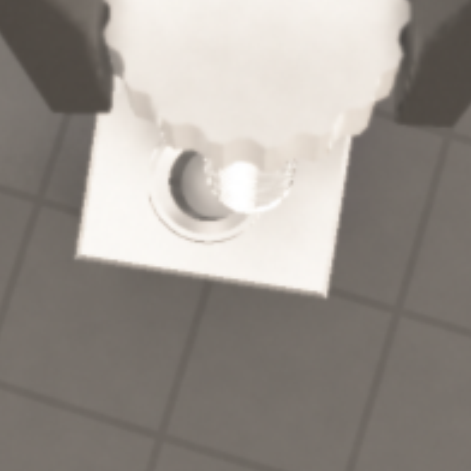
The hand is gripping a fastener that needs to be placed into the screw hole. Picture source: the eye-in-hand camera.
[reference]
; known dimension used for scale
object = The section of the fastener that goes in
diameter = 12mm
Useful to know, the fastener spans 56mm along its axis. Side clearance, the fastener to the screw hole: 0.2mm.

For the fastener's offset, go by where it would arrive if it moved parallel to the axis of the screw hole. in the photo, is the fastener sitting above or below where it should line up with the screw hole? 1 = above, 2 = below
1
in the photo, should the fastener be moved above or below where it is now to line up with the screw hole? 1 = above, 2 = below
2
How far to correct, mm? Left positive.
6.8 mm
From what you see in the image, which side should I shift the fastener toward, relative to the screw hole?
The left
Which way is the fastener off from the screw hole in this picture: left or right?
right
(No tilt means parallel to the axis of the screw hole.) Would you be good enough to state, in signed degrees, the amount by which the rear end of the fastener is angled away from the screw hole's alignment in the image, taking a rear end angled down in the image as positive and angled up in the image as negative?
-16°
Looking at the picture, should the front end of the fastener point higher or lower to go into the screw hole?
higher
